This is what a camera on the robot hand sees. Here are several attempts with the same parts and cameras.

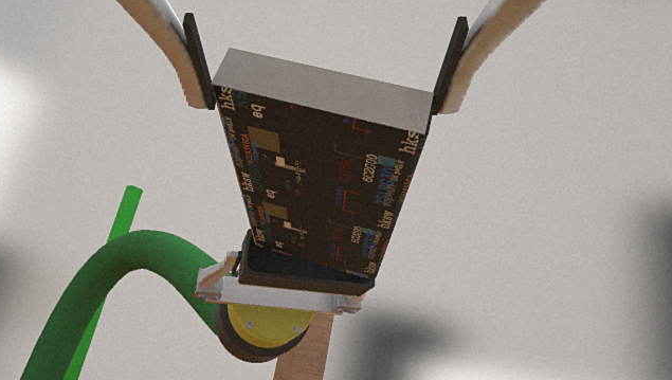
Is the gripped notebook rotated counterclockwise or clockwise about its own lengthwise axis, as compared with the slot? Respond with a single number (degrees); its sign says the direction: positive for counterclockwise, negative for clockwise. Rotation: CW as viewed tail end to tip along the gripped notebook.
-15
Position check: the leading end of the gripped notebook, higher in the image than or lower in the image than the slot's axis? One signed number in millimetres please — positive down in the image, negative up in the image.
-1.3

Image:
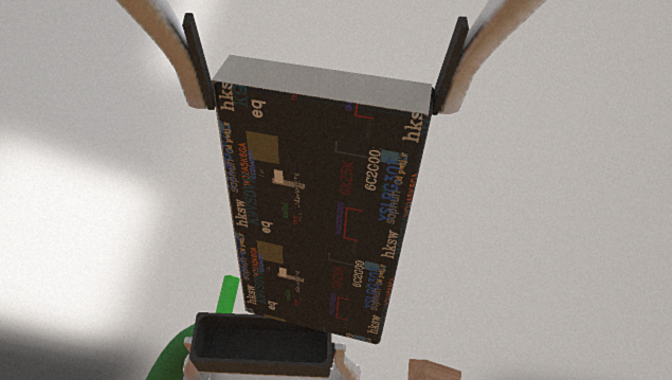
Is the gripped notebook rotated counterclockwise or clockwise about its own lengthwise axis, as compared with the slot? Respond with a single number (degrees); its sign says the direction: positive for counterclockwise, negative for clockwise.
-12

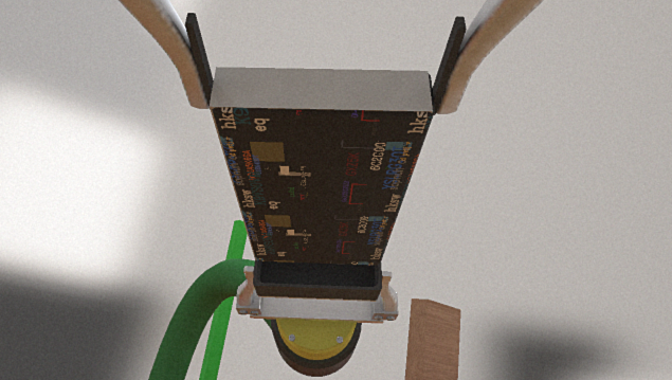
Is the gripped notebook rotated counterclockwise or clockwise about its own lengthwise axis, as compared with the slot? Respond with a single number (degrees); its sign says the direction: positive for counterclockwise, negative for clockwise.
0
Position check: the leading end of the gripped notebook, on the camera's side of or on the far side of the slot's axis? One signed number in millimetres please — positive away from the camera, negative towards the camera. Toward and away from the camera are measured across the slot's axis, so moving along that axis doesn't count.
0.0

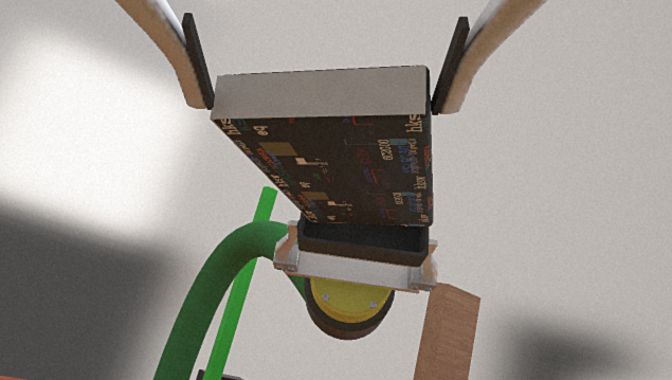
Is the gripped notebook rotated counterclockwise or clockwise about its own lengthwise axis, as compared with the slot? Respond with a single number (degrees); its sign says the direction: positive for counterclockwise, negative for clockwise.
2
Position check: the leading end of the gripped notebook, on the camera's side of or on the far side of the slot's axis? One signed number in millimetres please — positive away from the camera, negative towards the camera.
3.3

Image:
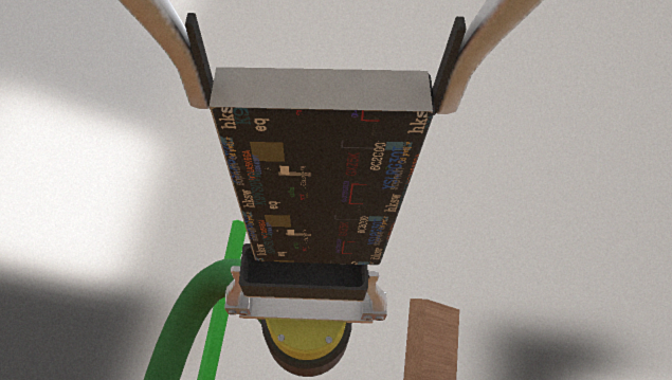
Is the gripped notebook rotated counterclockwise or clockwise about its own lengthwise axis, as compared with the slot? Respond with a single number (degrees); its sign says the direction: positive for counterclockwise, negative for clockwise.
0
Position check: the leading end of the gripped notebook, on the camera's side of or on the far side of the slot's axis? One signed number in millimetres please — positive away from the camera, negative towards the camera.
0.2

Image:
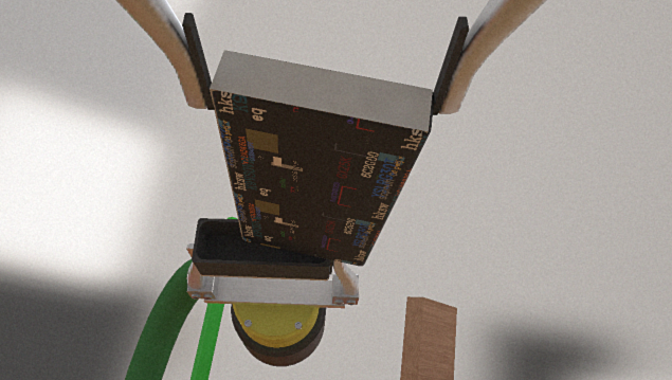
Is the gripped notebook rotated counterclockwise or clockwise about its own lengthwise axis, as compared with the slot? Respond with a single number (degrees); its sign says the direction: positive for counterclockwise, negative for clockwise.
-10

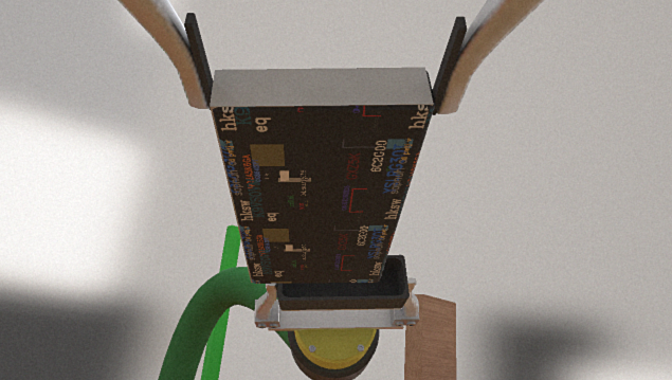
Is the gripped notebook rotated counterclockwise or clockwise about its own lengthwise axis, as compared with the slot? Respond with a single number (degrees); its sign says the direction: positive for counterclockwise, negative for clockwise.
0
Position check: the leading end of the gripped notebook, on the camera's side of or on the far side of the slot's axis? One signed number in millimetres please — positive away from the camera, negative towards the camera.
-5.5

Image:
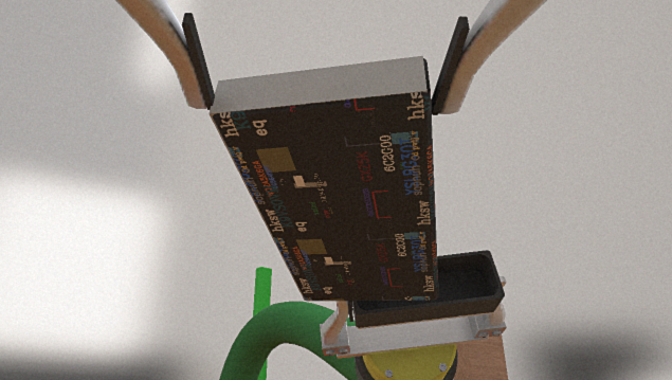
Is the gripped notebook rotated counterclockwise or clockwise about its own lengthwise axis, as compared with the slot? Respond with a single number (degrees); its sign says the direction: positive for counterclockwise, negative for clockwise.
-9
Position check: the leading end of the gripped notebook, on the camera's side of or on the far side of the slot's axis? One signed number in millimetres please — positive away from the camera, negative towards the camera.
-8.9
